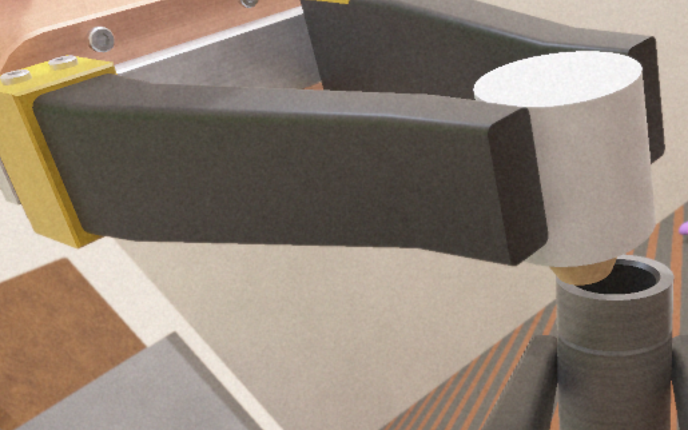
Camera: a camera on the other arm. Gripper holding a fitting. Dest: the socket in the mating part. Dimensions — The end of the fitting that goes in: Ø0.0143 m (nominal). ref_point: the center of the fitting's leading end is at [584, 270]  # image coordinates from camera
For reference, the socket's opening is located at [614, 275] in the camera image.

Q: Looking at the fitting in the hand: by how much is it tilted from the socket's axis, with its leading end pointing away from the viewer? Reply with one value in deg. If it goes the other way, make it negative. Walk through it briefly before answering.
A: If it were straight, the fitting would be seen about 68° from end-on
It's seen about 60° from end-on
Its tail end leans 68 - 60 = 8° toward the viewer, so its leading end points away from the viewer
Answer: +8
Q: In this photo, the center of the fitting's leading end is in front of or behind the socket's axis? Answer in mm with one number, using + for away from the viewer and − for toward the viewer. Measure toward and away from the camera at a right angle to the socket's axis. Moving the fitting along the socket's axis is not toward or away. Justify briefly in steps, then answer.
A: Leading end at [584, 270], socket at [614, 275]
Gap along the axis ≈ 3.2 mm
Pushed straight in, it lands at [584, 287]
Its miss has a component of 11.4 px toward the viewer
Scale that way ≈ 2.28 px/mm
Offset = 11.4 / 2.28 = 5.0 mm
Answer: -5.0
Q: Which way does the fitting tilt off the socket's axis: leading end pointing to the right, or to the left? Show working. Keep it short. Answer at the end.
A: Leading end at [584, 270]
30 mm back along its center line: [561, 104]
If it were straight, that would be at [582, 95]
The difference has a component of 20.2 px to the left
At about 6.37 px/mm, that's 20.2 / 6.37 = 3.2 mm
Its tail end leans asin(3.2 / 30) = 6° that way, so its leading end points to the right
Answer: Right
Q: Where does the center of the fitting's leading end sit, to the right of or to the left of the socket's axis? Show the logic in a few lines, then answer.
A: Leading end at [584, 270], socket at [614, 275]
Gap along the axis ≈ 3.2 mm
Pushed straight in, it lands at [584, 287]
Its miss has a component of 30.1 px to the left
Scale that way ≈ 5.76 px/mm
Offset = 30.1 / 5.76 = 5.2 mm
Answer: Left
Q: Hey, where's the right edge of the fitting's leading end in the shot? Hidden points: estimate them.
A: [611, 267]
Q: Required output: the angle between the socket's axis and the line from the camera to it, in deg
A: 67
